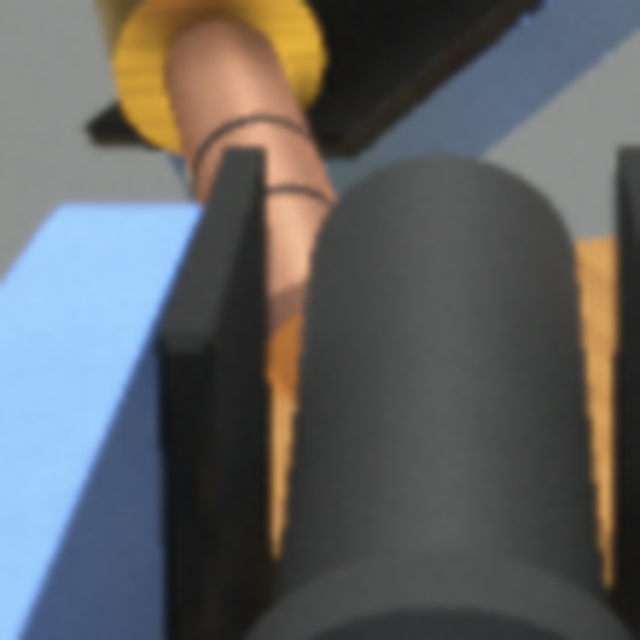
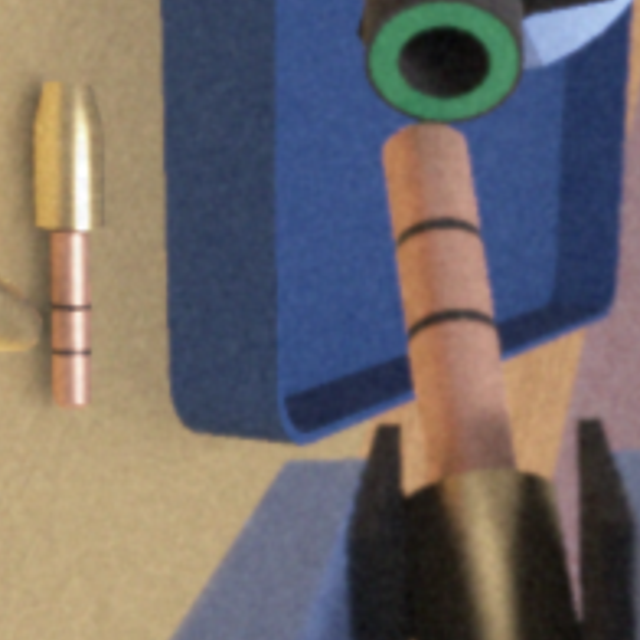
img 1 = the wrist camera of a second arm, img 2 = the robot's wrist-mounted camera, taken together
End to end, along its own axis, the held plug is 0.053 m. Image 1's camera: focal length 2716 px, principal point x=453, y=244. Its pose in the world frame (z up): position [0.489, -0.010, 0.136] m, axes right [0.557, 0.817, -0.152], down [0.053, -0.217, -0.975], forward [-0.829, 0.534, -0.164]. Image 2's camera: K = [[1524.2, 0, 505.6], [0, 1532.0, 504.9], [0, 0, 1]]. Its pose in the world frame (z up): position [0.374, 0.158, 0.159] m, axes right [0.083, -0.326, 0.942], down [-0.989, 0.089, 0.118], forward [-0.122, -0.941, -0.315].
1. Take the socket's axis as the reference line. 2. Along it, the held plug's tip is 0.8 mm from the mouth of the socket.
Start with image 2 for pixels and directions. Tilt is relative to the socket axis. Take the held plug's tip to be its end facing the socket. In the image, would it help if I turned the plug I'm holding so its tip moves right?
Yes

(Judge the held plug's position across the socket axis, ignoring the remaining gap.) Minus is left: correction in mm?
1.7 mm

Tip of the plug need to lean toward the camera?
No

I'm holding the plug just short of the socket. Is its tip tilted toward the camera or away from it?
Toward the camera.

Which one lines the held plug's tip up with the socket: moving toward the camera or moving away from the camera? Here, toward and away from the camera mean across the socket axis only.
toward

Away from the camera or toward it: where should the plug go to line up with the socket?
Toward it

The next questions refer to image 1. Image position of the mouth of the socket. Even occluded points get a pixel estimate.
x=443, y=277

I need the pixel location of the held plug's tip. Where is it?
x=318, y=351

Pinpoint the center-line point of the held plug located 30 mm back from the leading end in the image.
x=219, y=65

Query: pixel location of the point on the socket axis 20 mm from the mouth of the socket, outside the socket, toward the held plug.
x=444, y=87

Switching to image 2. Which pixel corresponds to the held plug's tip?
x=423, y=139

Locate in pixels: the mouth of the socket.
x=444, y=63

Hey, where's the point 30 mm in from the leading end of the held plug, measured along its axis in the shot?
x=476, y=502

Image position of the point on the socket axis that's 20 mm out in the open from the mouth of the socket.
x=448, y=271

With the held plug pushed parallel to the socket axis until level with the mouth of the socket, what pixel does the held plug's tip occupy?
x=422, y=132

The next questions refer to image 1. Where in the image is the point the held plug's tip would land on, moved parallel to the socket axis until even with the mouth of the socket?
x=317, y=360

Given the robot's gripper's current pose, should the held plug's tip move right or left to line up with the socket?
right
